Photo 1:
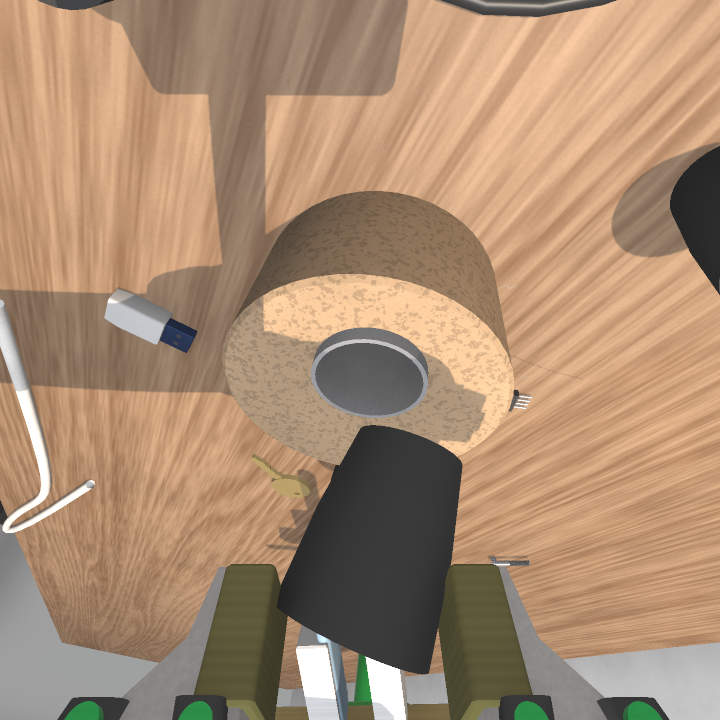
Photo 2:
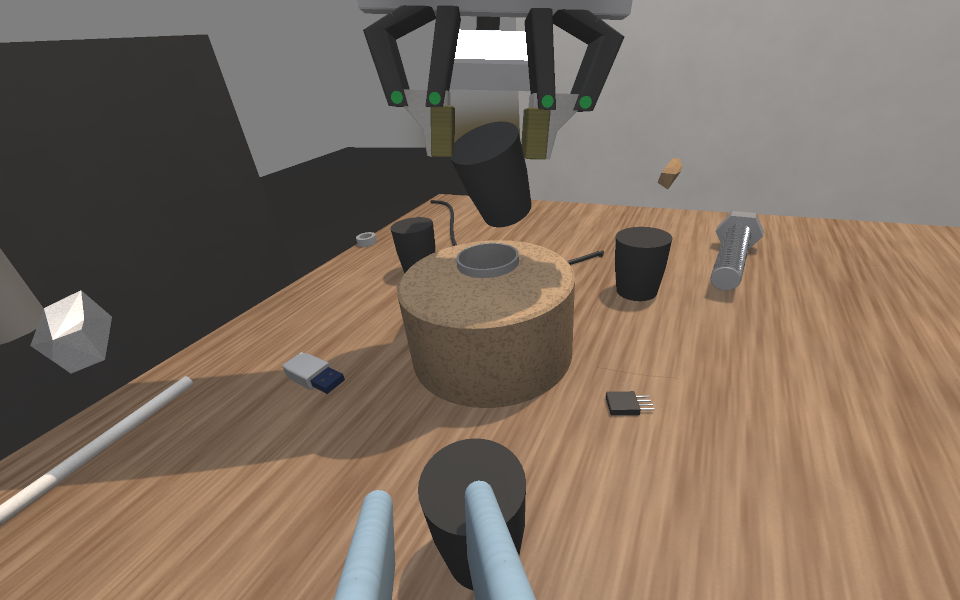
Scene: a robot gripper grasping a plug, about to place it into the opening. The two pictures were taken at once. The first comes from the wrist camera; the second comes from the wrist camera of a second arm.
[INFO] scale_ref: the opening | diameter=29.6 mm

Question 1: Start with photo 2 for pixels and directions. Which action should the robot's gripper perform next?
Swing the plug's rear end 14° to the right and 17° further from the camera, pivoting on its leading end. Move the plug 0.0116 m to the left and 0.0034 m nearer to the camera. Then slide it straight in.

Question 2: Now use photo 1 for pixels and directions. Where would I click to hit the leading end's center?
(409, 449)

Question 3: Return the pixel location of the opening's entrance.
(368, 382)

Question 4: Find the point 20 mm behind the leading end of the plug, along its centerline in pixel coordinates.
(379, 539)

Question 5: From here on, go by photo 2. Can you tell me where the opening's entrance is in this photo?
(487, 255)

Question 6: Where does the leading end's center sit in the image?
(507, 210)

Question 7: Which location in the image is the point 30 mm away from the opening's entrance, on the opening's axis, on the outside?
(482, 198)

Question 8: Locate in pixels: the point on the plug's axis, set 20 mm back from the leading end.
(495, 176)

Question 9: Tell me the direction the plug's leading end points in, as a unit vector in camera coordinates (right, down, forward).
[0.34, 0.62, 0.71]

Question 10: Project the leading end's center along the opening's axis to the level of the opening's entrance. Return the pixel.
(509, 250)

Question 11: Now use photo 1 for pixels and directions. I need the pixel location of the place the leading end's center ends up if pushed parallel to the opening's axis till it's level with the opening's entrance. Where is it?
(412, 378)
